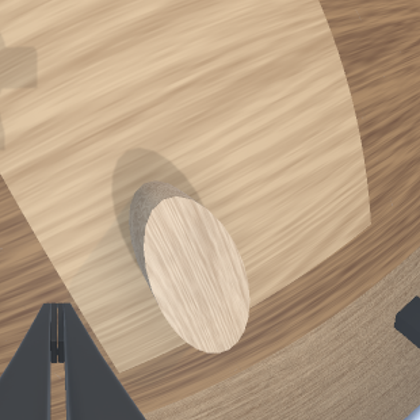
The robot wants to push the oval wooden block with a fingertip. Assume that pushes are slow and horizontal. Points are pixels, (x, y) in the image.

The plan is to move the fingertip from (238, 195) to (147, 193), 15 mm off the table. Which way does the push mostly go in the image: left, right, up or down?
left

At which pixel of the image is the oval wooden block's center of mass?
(191, 272)

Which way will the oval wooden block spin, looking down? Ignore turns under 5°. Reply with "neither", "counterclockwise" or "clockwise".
counterclockwise
